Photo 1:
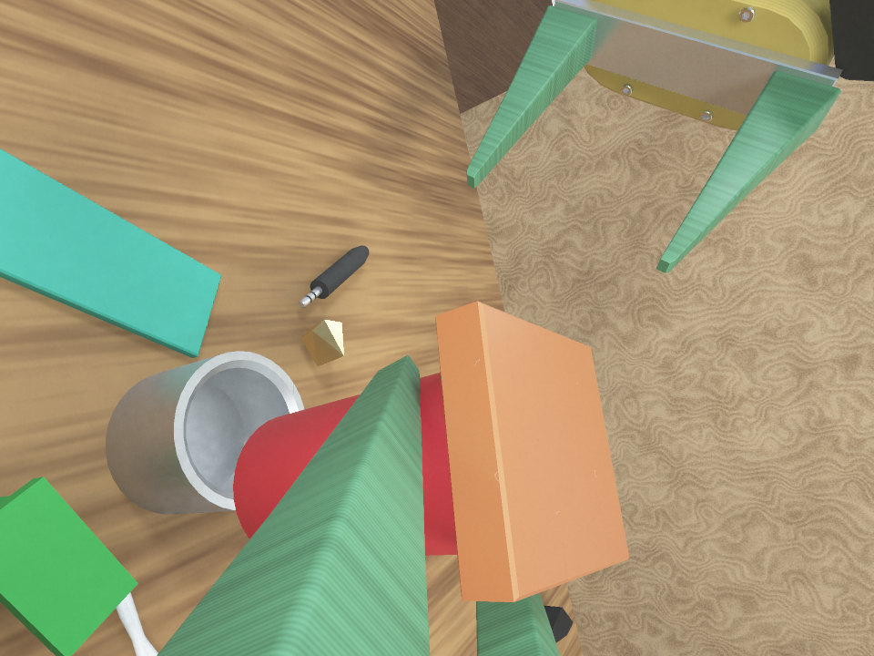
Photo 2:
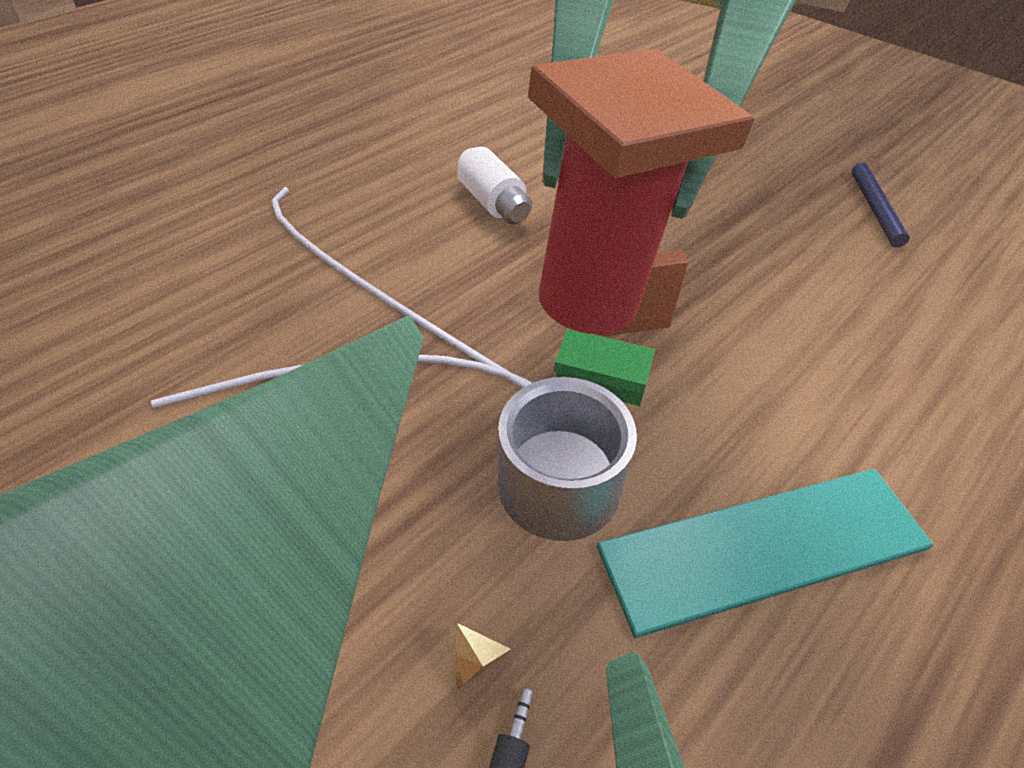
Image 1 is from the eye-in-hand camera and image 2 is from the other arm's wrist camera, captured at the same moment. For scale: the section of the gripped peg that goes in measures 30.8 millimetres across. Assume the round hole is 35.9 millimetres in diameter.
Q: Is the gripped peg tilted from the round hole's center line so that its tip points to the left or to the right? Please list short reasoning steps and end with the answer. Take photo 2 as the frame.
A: Tip at [586, 303]
50 mm back along its center line: [624, 156]
If it were straight, that would be at [608, 155]
The difference has a component of 16.2 px to the right
At about 3.99 px/mm, that's 16.2 / 3.99 = 4.1 mm
Its tail end leans asin(4.1 / 50) = 5° that way, so its tip points to the left
So: left

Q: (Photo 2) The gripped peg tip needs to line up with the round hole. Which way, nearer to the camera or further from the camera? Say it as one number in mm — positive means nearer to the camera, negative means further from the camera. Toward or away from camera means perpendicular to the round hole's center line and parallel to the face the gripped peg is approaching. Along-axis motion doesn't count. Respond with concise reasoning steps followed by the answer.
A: Photo 2: tip at [586, 303], round hole at [567, 428]
Photo 1: tip at [290, 484], round hole at [248, 428]
Let g be the gap along the axis, d the offset away from photo 2's camera, and s the offset to the right in photo 2
s ≈ 0.5 mm
In photo 2 it looks 39.1 mm out along the axis: 0.61 g + 0.8 d = 39.1
In photo 1 it looks 7.2 mm out along the axis: 0.61 g - 0.61 d - 0.5 s = 7.2
Solving: g = 34.7 mm, d = 22.4 mm
So: 22.4

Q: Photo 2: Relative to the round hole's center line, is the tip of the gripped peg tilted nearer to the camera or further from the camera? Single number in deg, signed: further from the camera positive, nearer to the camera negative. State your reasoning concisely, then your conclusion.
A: If it were straight, the gripped peg would be seen about 48° from end-on
It's seen about 49° from end-on
Its tail end leans 49 - 48 = 1° further from the camera, so its tip points nearer to the camera
So: -1
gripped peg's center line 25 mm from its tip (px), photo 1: [369, 472]
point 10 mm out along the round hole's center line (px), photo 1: [271, 423]
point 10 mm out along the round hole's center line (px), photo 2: [570, 409]
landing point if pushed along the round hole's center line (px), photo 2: [576, 377]
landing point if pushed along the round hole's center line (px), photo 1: [197, 492]
